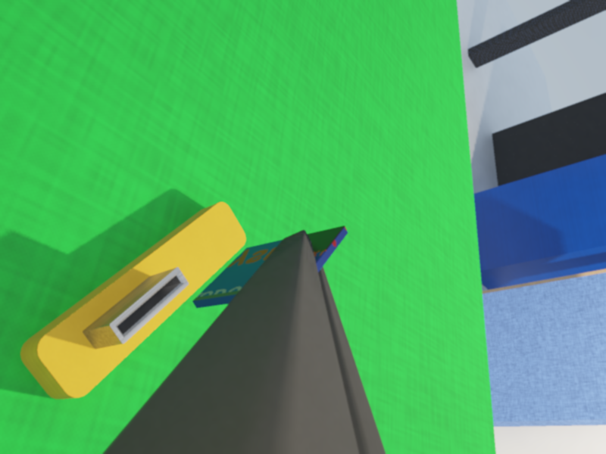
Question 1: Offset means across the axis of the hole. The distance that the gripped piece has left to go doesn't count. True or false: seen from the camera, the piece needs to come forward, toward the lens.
True

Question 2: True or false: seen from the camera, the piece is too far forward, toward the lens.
False

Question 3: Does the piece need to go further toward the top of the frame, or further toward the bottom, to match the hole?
Further toward the bottom

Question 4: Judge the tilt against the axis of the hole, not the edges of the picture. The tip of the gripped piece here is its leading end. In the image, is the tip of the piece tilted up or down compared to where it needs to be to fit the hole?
up

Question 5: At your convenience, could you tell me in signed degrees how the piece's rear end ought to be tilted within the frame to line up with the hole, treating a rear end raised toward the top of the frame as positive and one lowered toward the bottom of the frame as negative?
+4°
